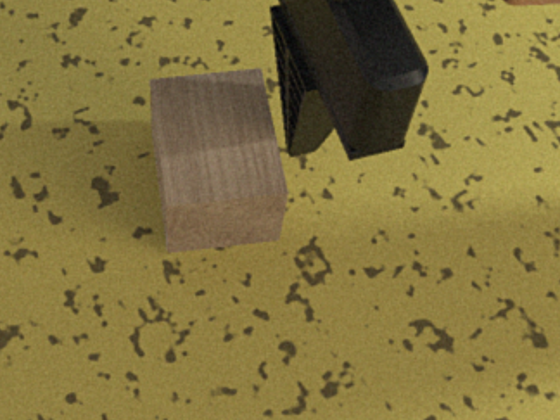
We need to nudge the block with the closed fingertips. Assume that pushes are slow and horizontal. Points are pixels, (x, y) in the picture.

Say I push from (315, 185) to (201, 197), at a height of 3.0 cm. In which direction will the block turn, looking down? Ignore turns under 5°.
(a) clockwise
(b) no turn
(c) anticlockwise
a
